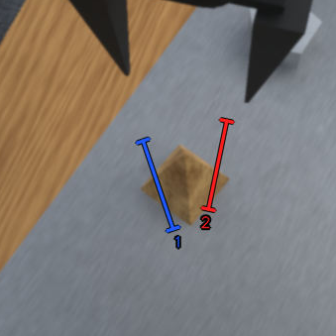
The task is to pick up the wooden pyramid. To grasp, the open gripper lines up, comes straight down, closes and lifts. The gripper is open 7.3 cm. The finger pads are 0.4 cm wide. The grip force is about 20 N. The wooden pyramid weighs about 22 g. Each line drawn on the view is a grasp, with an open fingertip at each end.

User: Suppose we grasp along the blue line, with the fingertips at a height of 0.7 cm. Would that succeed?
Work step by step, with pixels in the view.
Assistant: Open fingertips: (143, 140) and (173, 228)
Way in: clear.
The fingers overlap it by 1.4 cm from their tips.
They meet a corner or a slope.
That's too steep for friction to hold.
Answer: No.
